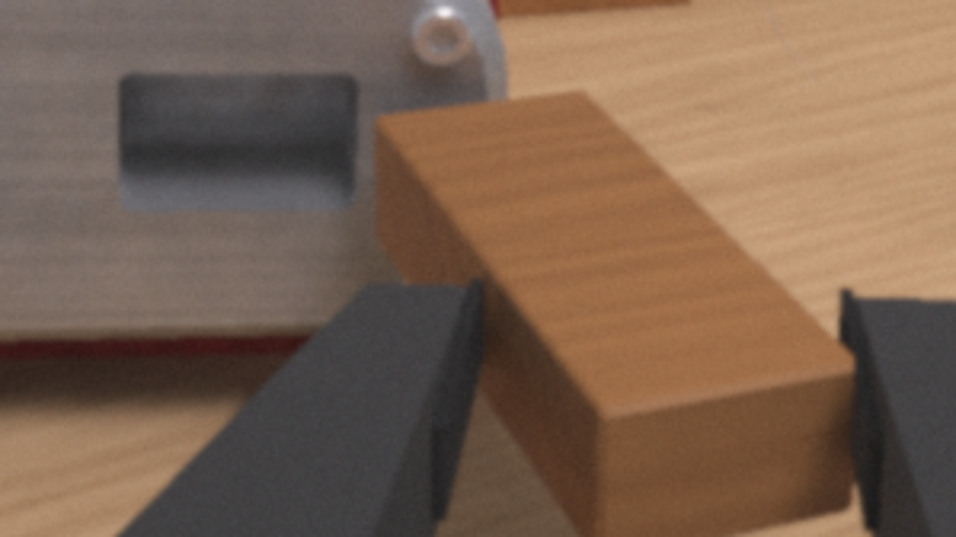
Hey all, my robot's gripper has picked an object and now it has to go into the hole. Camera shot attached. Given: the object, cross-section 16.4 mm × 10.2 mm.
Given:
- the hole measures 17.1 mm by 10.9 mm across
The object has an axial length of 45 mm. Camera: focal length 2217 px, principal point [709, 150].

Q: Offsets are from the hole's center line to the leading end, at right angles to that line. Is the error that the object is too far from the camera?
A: Yes
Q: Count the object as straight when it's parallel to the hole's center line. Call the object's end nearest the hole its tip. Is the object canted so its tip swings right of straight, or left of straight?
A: Left
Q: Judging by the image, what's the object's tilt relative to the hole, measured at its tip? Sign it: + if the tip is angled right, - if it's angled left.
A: -12°
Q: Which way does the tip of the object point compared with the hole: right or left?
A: Left
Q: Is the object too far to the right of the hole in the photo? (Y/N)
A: Y
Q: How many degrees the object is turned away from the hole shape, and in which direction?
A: 3° counterclockwise
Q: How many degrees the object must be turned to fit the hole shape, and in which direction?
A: 3° clockwise
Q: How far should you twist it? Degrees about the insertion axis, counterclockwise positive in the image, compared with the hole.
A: -3
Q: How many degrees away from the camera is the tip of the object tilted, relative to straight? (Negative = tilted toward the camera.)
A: -2°
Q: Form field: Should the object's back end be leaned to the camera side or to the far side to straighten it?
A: The back end should be leaned 2° to the camera side.
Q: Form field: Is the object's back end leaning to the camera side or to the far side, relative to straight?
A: The back end leans 2° to the far side.
